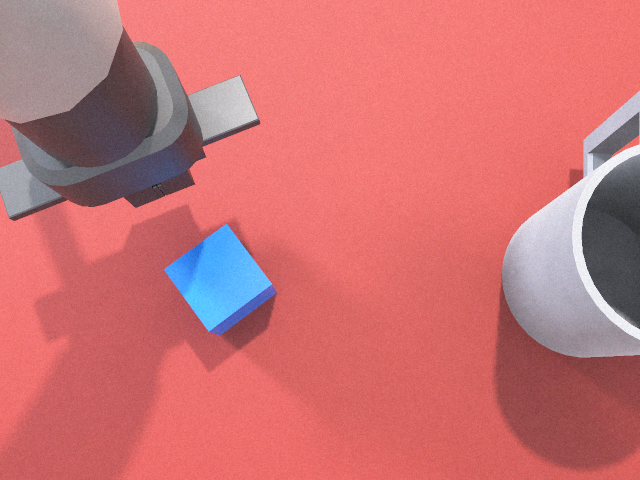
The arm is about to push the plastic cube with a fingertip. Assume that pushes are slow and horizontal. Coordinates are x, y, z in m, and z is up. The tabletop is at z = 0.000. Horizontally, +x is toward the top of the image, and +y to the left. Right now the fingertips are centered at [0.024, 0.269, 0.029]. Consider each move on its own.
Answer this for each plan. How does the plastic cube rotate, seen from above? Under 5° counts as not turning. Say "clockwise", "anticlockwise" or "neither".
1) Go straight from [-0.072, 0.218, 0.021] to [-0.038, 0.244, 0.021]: clockwise
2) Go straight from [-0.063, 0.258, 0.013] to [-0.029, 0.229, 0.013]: anticlockwise
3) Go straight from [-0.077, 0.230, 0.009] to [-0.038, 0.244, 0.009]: clockwise
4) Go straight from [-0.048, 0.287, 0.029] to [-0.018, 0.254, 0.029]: clockwise
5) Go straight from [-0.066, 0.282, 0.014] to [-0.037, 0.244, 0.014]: anticlockwise
